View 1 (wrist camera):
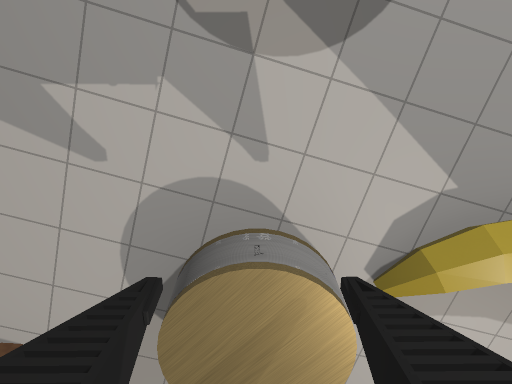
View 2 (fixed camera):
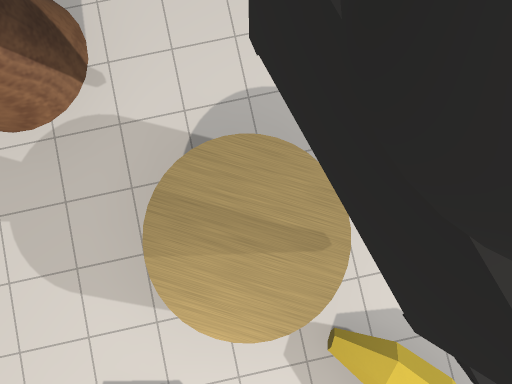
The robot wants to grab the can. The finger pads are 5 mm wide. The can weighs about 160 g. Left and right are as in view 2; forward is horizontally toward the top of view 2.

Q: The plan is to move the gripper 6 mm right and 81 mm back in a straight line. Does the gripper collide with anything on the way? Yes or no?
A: No
